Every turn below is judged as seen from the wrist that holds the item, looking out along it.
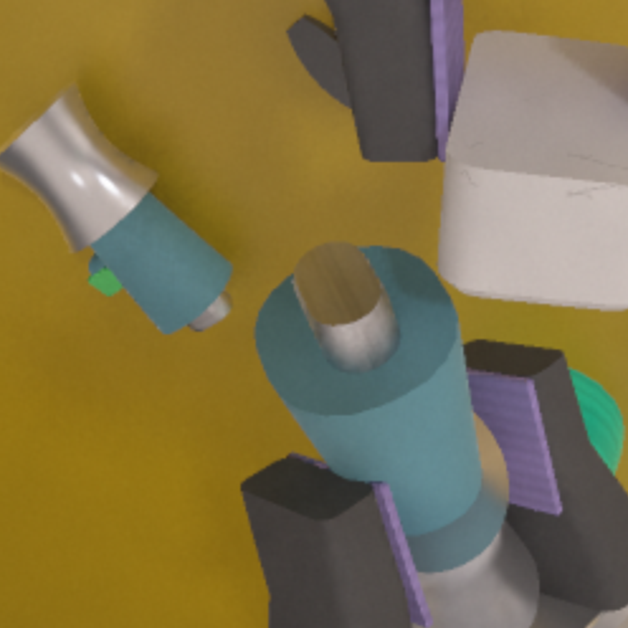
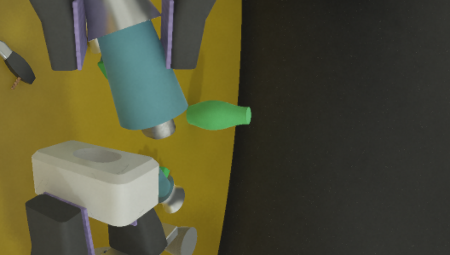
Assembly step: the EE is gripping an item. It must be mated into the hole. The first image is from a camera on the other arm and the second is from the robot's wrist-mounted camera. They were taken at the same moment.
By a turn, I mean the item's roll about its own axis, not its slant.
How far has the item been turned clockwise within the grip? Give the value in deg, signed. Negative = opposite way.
-26

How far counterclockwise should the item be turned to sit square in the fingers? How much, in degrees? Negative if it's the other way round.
-26

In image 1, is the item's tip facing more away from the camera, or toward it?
toward
